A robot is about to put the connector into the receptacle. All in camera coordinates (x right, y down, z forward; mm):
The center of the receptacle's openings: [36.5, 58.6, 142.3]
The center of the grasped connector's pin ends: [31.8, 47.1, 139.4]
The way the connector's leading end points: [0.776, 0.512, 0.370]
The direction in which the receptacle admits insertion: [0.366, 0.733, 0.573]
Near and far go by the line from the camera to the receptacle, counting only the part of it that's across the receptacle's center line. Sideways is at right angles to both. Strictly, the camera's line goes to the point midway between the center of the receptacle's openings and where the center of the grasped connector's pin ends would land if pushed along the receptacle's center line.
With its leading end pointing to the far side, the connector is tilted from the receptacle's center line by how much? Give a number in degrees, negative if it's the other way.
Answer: -7.7

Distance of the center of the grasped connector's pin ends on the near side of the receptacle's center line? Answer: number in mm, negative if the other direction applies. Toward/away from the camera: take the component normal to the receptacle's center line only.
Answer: -4.8

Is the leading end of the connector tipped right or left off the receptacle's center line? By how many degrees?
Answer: 28.5° right
